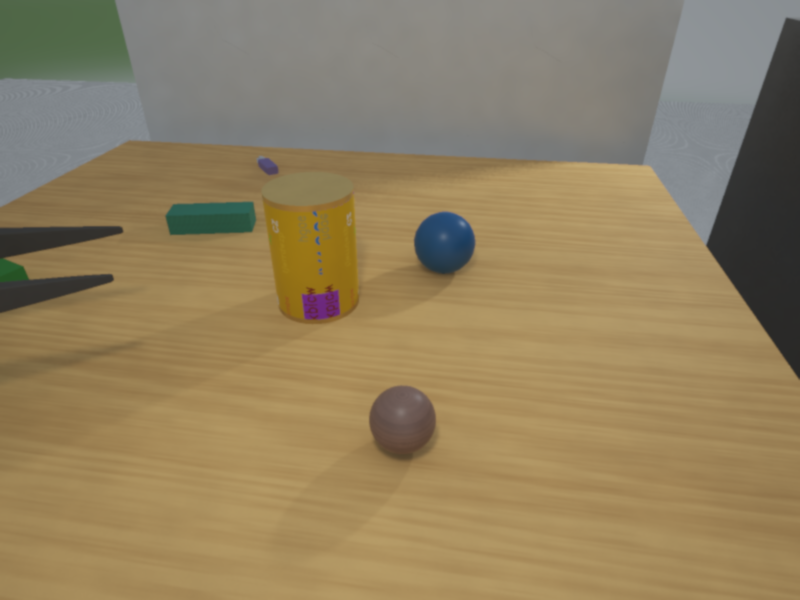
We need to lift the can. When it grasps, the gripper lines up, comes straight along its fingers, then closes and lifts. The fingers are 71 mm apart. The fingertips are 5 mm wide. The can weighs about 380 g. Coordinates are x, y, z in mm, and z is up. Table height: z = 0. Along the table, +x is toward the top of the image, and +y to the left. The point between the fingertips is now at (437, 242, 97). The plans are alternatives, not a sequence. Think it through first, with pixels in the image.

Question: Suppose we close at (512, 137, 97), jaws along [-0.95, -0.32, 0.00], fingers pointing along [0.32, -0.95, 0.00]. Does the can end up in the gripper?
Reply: Open fingertips: (282, 192) and (296, 226)
Their height above the table: 97 mm
Way in: a finger hits the can at (277, 194).
Answer: No.

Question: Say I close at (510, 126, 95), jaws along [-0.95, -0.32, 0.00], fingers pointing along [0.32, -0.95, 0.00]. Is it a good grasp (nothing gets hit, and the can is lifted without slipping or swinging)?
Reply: Open fingertips: (295, 196) and (311, 230)
Their height above the table: 95 mm
Way in: a finger hits the can at (270, 197).
Answer: No.
